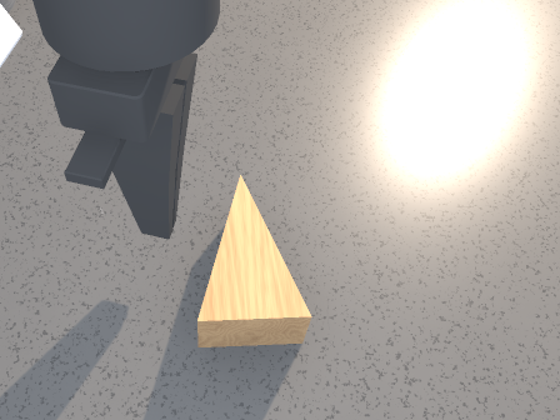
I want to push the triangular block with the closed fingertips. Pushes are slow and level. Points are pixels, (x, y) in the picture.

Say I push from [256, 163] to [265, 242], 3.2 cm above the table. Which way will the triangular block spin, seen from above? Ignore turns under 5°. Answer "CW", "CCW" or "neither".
CCW
